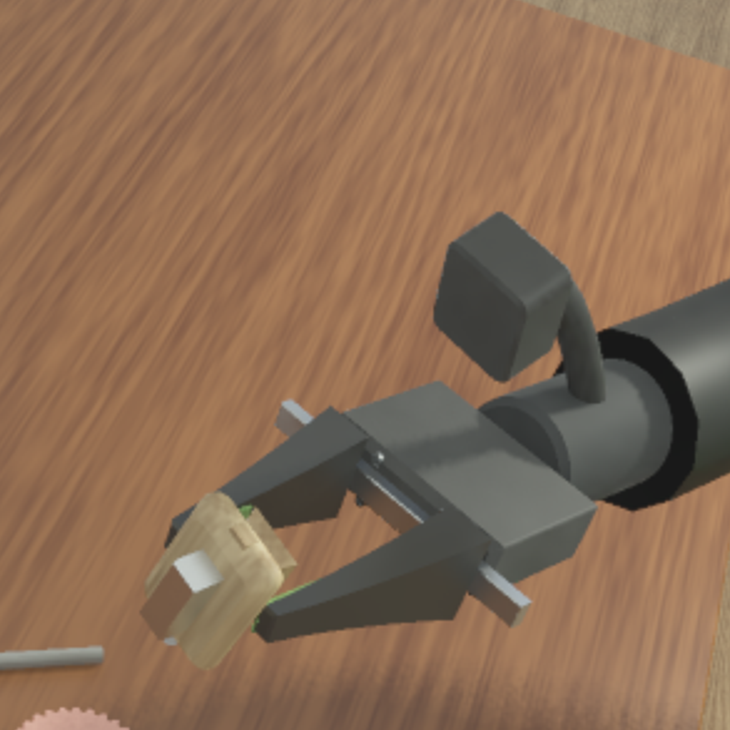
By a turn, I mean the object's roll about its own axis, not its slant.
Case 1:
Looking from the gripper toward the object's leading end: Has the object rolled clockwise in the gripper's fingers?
No
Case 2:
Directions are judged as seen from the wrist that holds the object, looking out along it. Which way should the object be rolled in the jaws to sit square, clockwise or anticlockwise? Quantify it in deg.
16.2° clockwise
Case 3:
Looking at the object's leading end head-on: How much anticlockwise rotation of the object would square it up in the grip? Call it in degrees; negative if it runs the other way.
16.2
